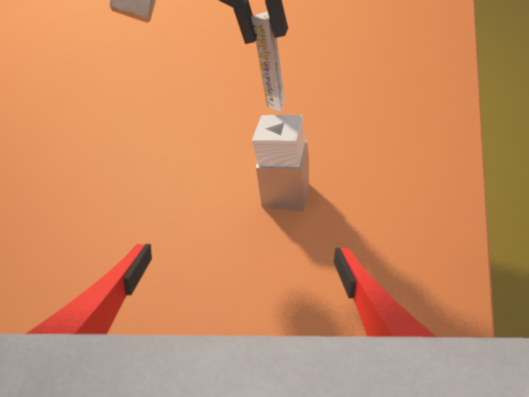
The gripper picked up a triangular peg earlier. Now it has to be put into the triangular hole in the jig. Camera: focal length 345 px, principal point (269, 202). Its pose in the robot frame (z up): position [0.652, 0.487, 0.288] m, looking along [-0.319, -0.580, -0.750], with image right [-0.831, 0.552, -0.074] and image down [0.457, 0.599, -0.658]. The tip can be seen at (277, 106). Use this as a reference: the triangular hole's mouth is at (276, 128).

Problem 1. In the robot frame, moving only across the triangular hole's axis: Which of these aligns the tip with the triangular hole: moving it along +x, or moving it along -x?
+x

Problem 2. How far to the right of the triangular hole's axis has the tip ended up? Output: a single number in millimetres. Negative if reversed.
+4

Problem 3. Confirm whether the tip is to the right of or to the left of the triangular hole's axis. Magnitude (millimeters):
4 mm right

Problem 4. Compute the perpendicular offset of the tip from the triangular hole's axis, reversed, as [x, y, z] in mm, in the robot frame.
[16.2, 21.7, 0.3]

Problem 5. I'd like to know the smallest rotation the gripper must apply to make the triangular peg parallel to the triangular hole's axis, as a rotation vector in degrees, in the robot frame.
[1, 0, 0]

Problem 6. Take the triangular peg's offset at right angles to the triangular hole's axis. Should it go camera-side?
Yes.

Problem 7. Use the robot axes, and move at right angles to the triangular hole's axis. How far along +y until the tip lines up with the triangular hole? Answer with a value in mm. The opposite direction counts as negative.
+22
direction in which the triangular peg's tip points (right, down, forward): [0.14, 0.66, 0.74]
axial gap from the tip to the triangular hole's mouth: 3 mm
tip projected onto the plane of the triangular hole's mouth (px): (278, 109)
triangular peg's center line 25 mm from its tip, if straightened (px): (273, 79)
